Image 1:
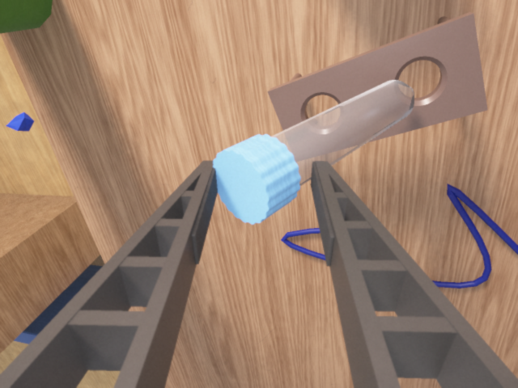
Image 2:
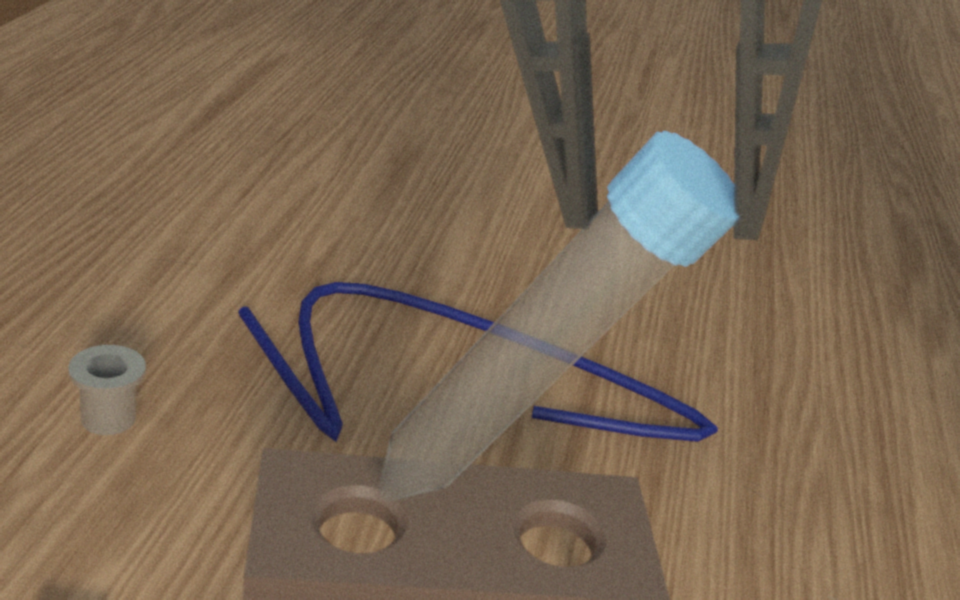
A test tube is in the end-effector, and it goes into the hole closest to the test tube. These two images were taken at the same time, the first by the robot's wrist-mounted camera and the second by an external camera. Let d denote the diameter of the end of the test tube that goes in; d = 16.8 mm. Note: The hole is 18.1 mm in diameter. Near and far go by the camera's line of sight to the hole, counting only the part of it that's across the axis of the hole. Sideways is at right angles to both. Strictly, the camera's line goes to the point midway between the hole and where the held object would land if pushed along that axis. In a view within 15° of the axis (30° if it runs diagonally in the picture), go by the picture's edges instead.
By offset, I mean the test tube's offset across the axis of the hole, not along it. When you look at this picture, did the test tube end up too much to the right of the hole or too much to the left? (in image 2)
right
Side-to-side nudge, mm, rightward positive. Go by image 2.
-5.1 mm
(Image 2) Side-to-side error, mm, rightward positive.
5.1 mm
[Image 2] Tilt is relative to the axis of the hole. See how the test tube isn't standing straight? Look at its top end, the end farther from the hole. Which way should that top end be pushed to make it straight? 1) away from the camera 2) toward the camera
1
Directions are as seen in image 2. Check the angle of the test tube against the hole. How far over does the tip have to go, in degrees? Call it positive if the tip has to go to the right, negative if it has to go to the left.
+26°
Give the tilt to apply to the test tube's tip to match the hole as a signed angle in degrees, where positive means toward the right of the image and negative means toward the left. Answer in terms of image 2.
+26°
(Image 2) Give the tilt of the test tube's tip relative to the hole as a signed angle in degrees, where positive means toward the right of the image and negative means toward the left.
-26°
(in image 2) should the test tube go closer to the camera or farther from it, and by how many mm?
closer to the camera, 1.4 mm
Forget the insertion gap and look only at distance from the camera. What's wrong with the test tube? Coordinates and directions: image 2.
Too far from the camera.
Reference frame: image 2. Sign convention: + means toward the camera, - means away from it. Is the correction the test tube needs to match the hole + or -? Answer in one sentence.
The correction is +.
